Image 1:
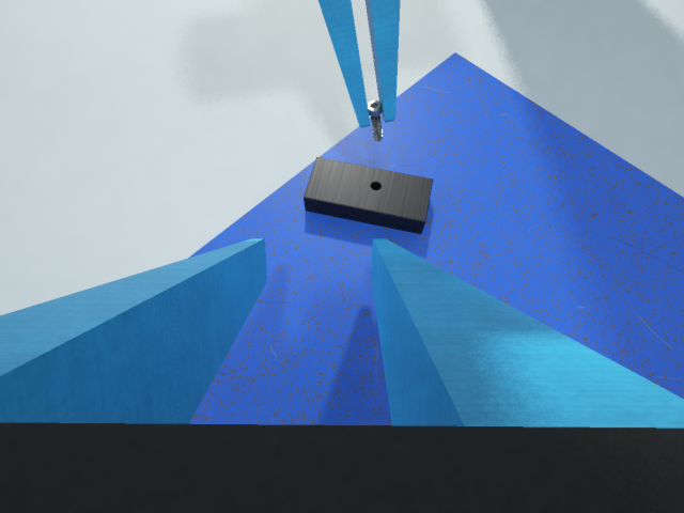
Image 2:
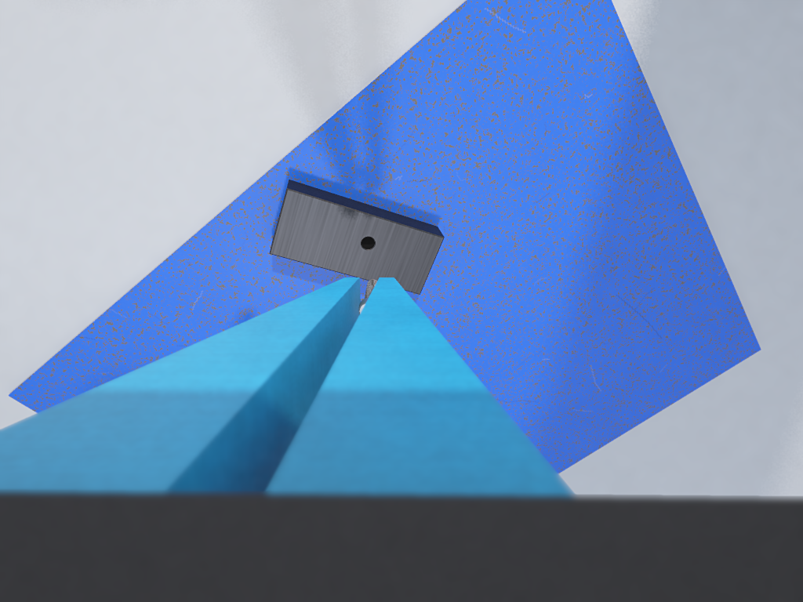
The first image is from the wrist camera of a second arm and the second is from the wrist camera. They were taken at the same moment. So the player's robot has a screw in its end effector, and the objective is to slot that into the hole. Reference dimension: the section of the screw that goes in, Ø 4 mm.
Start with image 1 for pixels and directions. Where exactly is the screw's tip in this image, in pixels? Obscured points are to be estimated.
(378, 138)
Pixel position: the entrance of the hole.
(375, 185)
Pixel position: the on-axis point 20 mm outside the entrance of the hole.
(378, 161)
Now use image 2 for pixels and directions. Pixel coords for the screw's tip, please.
(373, 284)
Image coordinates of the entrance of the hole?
(368, 243)
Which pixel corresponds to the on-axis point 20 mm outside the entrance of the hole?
(373, 263)
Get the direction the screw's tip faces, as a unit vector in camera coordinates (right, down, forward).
[0.02, -0.43, 0.90]
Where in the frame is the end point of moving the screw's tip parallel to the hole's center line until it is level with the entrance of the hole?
(364, 243)
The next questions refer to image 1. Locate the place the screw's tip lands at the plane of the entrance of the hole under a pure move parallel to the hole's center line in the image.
(372, 186)
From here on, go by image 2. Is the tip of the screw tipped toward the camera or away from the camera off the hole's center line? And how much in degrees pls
Away, 4.0°
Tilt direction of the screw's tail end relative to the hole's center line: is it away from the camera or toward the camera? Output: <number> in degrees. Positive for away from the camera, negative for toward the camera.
-4.0
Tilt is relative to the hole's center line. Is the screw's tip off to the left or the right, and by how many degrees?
The right, 8.5°
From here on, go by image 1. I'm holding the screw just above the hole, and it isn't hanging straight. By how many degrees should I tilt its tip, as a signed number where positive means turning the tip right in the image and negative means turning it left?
-9.4°
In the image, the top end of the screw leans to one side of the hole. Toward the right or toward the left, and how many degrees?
Toward the left, 9.4°
